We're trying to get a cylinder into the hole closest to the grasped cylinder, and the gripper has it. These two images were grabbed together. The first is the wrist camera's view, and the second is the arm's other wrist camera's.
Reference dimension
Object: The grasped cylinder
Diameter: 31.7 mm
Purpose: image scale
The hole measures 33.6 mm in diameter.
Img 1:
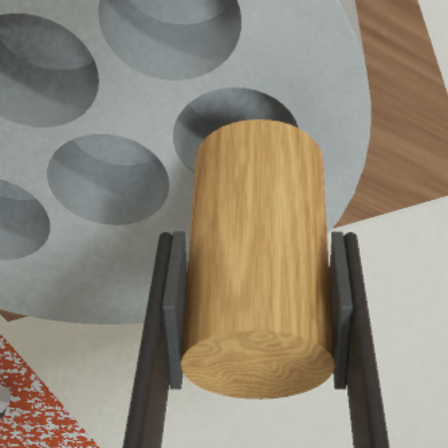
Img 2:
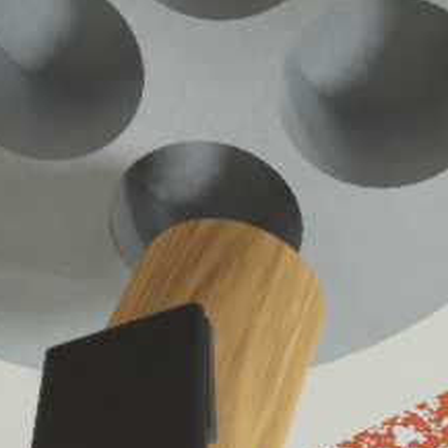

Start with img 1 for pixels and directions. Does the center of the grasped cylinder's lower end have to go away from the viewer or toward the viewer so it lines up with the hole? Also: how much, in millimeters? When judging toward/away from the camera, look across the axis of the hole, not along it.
away, 4 mm

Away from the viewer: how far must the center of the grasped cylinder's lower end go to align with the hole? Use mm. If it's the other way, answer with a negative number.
4

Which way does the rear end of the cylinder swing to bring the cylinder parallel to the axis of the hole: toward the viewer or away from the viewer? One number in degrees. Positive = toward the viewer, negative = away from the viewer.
10

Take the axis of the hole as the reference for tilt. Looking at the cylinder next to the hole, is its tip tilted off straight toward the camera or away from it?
Its tip is tilted off toward the camera.
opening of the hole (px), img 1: x=236, y=139
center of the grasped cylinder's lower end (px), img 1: x=259, y=163
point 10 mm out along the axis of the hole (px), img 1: x=235, y=164
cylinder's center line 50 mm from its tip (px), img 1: x=258, y=345
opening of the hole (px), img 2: x=204, y=226
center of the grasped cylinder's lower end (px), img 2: x=229, y=298
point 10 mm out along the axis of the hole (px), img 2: x=197, y=259
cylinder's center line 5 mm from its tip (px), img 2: x=221, y=317
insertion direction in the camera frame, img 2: [0.13, -0.60, 0.79]
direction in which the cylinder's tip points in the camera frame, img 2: [0.28, -0.63, 0.73]
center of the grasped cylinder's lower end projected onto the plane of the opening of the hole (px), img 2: x=237, y=250
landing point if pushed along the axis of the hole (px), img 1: x=259, y=128
